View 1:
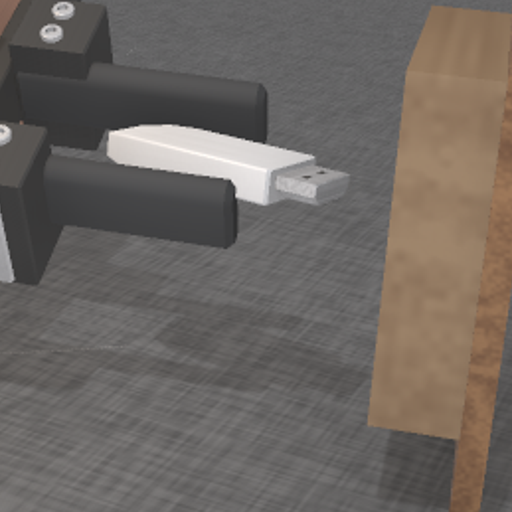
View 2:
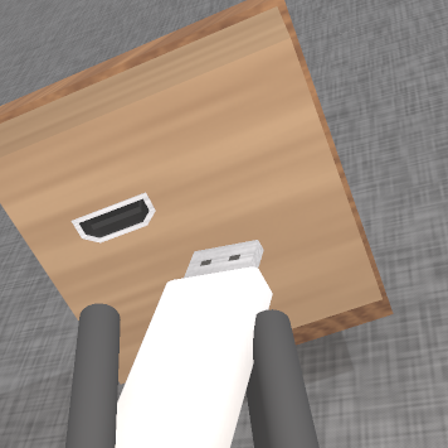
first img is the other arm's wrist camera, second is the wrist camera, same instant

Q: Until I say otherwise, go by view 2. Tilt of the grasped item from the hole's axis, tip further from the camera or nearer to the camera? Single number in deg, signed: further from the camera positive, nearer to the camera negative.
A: -8

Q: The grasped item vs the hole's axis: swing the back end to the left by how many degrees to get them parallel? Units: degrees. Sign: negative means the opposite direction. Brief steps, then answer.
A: Tip at (230, 253)
30 mm back along its center line: (187, 376)
If it were straight, that would be at (248, 364)
The difference has a component of 59.4 px to the left
At about 6.1 px/mm, that's 59.4 / 6.1 = 9.7 mm
Its back end leans asin(9.7 / 30) = 19° that way, so its tip points to the right
So: -19

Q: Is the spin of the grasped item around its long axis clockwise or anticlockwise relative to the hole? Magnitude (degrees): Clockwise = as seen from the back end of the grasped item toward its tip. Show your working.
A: Across its tip, its midline runs from (199, 258) to (263, 247)
Matched to the hole, that would run from (198, 256) to (264, 249)
So it's rolled about 5° anticlockwise
So: 5° anticlockwise
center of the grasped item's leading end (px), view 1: (332, 190)
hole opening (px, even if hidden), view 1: (413, 131)
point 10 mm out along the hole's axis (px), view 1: (365, 125)
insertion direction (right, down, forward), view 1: [0.98, 0.13, -0.17]
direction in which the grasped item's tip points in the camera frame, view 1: [0.85, 0.21, -0.49]
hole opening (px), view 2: (115, 220)
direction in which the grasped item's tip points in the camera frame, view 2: [0.30, -0.66, 0.69]
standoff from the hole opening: 13.2 mm
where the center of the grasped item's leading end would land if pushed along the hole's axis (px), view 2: (224, 215)
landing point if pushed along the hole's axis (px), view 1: (399, 199)

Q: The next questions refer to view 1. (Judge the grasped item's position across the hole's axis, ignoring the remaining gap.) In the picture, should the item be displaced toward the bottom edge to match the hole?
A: No

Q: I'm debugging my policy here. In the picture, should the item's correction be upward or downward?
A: Upward
